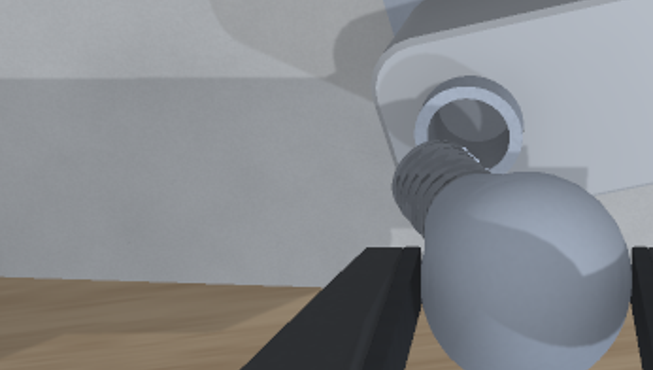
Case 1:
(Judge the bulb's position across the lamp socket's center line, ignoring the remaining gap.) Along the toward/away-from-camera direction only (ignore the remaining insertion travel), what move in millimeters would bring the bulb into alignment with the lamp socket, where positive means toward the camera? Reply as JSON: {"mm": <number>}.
{"mm": 1.6}

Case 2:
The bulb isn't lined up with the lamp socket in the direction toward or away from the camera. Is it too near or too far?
Too far

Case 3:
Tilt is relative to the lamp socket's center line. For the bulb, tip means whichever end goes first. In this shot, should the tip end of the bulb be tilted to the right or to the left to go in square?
It should be tilted to the right.

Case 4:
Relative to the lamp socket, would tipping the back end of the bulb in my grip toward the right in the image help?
No

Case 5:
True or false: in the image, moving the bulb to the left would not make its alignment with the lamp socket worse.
False

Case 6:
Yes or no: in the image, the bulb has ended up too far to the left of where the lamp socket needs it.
Yes
